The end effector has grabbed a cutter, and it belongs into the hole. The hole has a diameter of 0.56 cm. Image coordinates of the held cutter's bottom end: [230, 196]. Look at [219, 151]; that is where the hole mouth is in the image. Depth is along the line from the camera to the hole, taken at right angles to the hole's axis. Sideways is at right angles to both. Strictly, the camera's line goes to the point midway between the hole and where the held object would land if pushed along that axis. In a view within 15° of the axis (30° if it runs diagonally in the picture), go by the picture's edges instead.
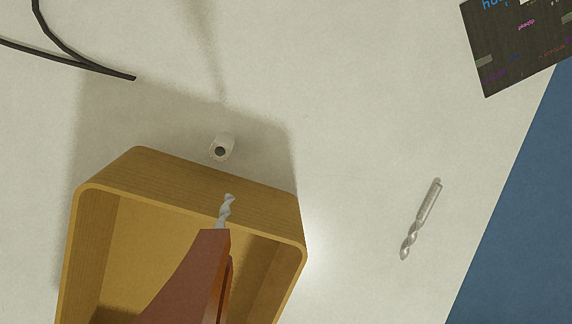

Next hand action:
Move the cutter 12.2 mm left and 10.2 mm closer to the camera. Then slide it straight in.

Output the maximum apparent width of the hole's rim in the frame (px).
11

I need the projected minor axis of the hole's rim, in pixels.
10

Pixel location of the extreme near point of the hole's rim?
[221, 147]

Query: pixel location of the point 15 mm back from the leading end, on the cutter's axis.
[224, 212]

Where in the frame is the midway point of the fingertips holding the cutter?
[218, 248]

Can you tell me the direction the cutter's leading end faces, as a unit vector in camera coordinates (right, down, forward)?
[-0.01, -0.38, 0.93]

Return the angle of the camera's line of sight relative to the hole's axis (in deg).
21

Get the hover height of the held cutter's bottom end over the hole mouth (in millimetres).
23.7

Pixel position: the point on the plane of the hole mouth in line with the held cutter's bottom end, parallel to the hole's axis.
[235, 176]

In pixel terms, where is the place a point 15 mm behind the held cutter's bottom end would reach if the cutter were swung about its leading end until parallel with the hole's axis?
[226, 212]
